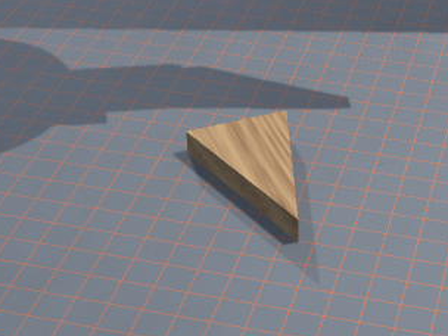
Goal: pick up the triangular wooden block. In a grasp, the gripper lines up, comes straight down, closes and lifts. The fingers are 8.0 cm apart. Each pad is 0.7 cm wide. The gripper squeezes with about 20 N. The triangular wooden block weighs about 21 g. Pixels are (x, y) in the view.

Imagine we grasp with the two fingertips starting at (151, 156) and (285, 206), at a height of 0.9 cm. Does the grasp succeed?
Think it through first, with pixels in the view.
Way in: a finger hits the triangular wooden block at (282, 203).
Answer: No.
